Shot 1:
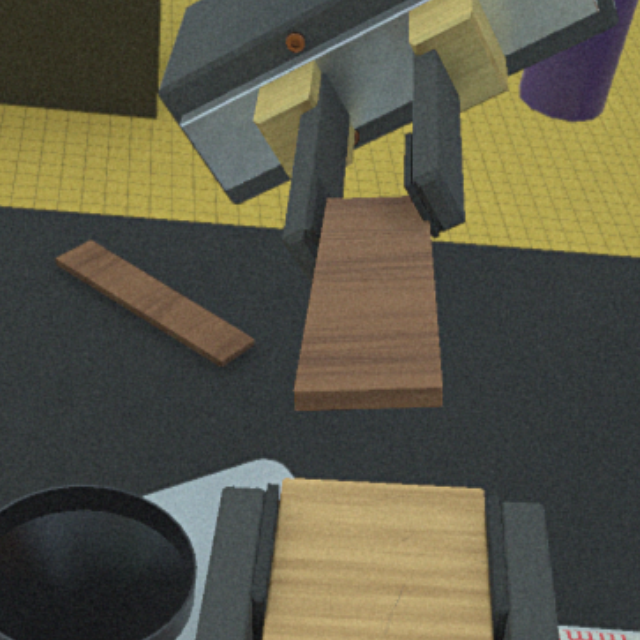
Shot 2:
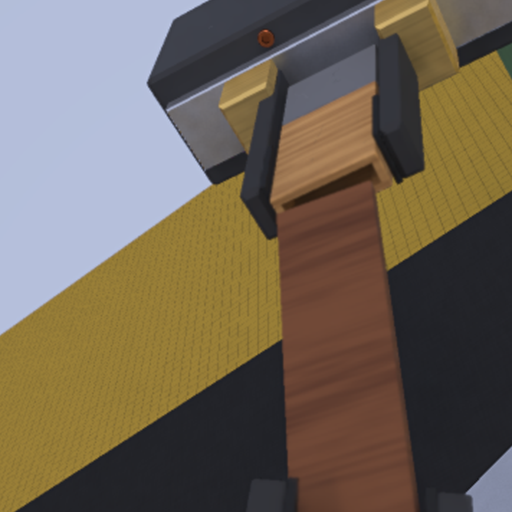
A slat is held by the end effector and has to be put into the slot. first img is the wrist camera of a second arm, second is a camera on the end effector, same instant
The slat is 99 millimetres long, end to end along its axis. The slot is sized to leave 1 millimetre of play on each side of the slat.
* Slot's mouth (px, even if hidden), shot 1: (381, 506)
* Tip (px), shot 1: (368, 399)
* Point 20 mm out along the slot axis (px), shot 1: (384, 419)
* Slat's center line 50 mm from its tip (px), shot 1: (373, 282)
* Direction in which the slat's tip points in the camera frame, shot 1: [-0.01, 0.52, -0.85]
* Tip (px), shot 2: (326, 202)
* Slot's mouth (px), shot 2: (331, 193)
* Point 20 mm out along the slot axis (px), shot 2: (328, 237)
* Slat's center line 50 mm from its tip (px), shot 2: (341, 372)
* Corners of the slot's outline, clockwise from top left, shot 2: (280, 204), (371, 162), (382, 182), (292, 223)
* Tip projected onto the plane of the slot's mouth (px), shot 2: (328, 166)
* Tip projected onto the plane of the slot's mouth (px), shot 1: (364, 472)
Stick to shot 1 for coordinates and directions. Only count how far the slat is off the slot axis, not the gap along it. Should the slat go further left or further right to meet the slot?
right
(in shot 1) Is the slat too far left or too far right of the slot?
left
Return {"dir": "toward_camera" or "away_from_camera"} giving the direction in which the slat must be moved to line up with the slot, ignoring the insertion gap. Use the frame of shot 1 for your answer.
{"dir": "away_from_camera"}
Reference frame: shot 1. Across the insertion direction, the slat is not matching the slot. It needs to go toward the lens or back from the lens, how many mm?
Back from the lens, 6.2 mm.
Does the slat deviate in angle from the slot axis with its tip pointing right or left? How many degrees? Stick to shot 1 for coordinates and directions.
0 deg
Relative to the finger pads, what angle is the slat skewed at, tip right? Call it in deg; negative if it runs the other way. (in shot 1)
7
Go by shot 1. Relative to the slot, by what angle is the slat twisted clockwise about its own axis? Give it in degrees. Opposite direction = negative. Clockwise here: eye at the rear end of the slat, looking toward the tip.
5
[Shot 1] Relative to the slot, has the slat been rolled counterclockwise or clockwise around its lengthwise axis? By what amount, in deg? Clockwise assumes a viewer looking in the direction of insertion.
Clockwise, 5 deg
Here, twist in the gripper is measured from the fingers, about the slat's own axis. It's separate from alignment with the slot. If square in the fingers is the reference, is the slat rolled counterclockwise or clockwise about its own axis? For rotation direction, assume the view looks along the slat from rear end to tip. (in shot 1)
Counterclockwise
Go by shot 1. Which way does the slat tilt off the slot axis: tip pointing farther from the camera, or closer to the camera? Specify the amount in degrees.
Closer, 12 deg
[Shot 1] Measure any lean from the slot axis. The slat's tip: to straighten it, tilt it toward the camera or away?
Away, by 12°.
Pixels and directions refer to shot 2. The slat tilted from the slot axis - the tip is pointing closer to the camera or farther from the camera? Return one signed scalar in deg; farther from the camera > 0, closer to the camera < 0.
-10
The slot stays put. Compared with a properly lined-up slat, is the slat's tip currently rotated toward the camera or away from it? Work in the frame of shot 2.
The tip is rotated 10° toward the camera.
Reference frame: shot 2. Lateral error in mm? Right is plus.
-1.0 mm
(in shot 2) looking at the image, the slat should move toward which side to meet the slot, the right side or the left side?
the right side
